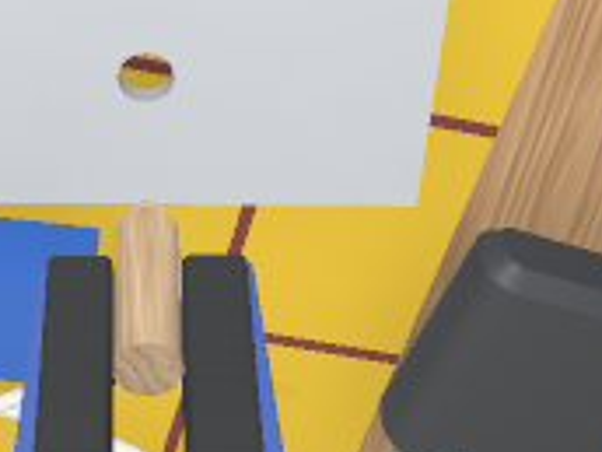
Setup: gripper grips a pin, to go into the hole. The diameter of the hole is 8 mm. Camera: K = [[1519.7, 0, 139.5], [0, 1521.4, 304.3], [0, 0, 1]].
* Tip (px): [146, 211]
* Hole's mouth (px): [146, 78]
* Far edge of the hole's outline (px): [146, 102]
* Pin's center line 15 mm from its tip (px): [147, 286]
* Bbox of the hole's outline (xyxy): [118, 53, 174, 102]
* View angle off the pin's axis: 36.1°
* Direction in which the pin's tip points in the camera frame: [0.00, -0.64, 0.77]
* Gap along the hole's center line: 32.1 mm
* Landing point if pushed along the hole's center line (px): [145, 78]

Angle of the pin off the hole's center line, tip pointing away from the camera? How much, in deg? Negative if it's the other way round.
0.0
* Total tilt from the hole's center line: 0.0°
